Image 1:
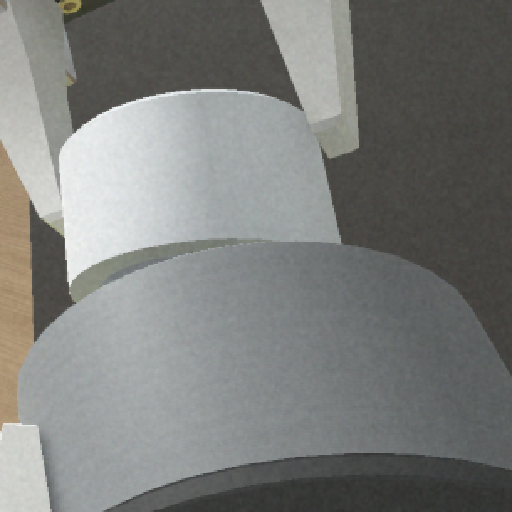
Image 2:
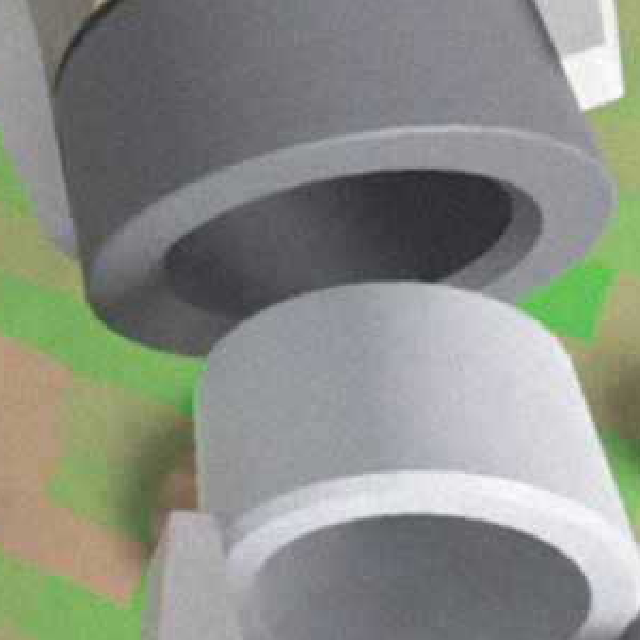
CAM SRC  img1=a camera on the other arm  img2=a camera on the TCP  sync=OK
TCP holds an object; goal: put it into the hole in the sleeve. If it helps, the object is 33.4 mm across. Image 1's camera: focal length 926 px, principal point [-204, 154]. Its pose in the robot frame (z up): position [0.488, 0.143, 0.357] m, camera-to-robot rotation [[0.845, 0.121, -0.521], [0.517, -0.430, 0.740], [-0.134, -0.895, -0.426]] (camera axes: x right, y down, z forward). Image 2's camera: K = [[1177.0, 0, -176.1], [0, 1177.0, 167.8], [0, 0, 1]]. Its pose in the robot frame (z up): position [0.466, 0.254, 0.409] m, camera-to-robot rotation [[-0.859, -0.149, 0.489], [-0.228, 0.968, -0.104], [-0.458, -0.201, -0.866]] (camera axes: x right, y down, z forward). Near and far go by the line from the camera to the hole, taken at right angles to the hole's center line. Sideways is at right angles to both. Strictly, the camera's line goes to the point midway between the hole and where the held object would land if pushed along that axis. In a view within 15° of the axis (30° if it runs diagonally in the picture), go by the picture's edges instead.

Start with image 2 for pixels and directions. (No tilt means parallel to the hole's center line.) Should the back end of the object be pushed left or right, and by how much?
Right, 4°

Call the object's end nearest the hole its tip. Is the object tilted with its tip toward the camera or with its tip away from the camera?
It's tilted 20° with its tip away from the camera.

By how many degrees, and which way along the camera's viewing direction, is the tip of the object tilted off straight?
20° away from the camera

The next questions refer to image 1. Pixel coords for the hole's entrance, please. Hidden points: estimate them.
[234, 383]

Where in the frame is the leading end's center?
[201, 287]

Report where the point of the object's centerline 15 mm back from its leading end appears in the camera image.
[186, 183]

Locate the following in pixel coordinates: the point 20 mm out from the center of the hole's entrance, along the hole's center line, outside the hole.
[193, 256]

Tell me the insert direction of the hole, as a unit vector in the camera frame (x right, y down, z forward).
[-0.07, 0.67, -0.74]

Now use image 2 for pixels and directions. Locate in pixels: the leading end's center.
[375, 403]

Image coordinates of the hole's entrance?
[335, 266]

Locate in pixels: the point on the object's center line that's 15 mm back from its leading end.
[402, 541]

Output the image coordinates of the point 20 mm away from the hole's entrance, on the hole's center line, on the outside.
[388, 457]

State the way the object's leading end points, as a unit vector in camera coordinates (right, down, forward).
[0.19, -0.65, 0.74]

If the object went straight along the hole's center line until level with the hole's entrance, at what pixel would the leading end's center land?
[336, 266]

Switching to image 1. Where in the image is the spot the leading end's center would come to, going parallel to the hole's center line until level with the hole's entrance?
[232, 383]

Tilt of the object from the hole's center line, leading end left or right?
Left

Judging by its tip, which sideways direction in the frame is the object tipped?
Left
